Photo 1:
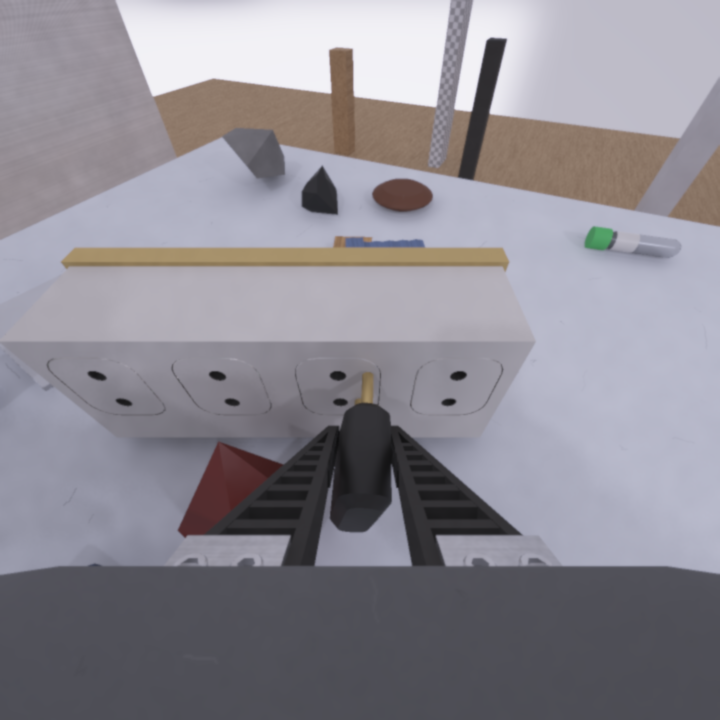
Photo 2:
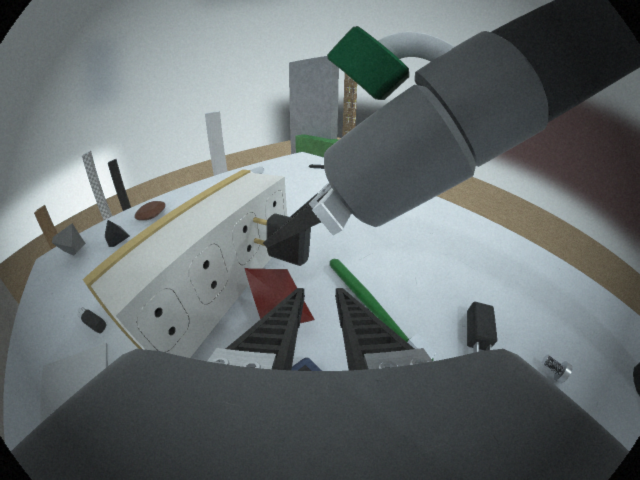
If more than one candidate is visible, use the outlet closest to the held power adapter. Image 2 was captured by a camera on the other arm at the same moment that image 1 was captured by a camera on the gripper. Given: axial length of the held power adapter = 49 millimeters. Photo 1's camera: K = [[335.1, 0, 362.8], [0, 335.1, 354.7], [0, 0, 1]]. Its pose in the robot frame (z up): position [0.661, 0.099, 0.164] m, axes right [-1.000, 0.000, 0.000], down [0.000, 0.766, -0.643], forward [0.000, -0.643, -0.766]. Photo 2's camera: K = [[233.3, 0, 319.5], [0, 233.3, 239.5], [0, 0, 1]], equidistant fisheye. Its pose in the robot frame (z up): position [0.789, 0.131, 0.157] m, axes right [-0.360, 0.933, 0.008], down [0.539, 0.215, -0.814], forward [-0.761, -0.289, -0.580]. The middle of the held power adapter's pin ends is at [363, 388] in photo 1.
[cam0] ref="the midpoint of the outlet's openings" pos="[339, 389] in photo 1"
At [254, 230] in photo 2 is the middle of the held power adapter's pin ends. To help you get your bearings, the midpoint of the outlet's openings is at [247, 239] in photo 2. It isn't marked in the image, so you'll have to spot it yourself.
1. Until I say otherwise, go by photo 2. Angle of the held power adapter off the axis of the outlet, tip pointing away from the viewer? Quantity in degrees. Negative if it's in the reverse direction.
1

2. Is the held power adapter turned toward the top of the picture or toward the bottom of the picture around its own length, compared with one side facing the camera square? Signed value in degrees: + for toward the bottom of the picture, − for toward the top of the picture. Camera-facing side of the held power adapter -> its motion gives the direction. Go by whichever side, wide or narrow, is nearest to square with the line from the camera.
30

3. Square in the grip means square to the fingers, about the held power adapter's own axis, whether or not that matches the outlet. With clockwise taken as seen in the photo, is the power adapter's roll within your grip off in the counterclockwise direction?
No

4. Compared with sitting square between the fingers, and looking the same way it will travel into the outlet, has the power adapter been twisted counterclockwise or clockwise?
clockwise

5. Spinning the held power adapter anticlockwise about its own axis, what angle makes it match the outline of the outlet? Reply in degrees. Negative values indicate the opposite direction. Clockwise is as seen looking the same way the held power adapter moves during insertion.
10

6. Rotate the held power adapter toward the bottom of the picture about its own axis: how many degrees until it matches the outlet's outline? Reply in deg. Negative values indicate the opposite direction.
10

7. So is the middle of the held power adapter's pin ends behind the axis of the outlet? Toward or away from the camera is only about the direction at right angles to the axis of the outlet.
yes

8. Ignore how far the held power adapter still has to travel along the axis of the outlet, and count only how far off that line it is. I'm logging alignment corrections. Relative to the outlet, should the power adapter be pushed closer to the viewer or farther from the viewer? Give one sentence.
It should be pushed closer to the viewer.
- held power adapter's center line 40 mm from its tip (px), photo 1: [359, 491]
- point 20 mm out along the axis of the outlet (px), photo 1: [336, 434]
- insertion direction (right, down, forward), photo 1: [0.00, -0.77, 0.64]
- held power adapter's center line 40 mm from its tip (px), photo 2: [296, 242]
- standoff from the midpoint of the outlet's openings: 1.1 mm
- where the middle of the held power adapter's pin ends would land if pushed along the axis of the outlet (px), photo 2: [253, 229]
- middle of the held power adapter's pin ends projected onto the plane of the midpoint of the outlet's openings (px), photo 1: [363, 385]

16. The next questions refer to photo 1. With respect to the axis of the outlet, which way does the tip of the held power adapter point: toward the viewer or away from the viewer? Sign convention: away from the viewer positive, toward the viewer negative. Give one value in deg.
-1
